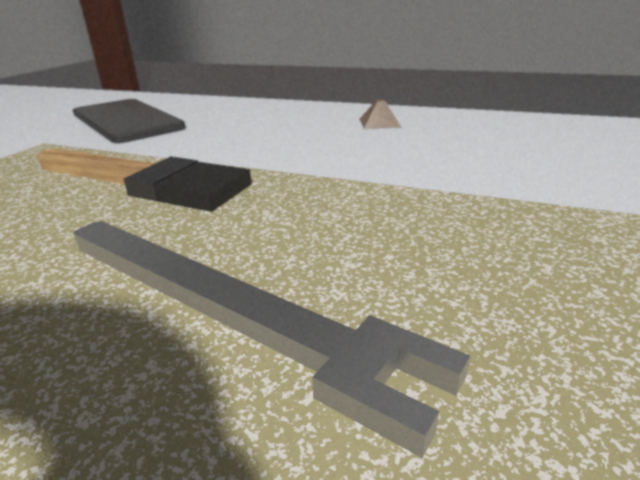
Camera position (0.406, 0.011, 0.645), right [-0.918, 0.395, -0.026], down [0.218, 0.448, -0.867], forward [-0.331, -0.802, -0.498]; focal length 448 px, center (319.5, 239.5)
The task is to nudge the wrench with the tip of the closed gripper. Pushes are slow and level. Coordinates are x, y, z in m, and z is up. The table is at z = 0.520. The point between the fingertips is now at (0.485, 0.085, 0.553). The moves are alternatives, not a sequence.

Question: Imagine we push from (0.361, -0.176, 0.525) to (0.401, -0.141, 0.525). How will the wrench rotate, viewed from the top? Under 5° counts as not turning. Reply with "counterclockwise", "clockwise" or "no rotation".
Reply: counterclockwise

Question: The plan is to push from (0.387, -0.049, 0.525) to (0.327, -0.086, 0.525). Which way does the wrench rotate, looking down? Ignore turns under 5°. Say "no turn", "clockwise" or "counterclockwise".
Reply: counterclockwise

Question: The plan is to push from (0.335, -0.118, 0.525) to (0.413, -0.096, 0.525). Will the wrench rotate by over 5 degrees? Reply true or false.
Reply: true

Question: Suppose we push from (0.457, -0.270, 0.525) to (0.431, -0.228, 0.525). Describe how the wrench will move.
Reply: It slides along with almost no turn.

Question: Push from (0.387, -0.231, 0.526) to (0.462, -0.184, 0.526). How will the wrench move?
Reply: It slides, and turns counterclockwise by about 30° (seen from above).

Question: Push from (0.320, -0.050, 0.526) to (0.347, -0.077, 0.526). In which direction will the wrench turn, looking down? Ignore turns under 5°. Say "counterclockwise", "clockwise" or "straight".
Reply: straight

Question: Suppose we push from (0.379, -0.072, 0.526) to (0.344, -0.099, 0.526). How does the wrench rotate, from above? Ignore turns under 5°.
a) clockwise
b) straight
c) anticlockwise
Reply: c

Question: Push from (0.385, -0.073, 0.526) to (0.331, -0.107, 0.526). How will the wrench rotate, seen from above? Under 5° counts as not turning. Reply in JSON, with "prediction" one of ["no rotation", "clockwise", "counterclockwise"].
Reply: {"prediction": "counterclockwise"}

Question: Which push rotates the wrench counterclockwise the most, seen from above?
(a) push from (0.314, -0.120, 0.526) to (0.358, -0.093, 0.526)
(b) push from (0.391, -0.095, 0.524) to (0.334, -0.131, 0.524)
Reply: (b)
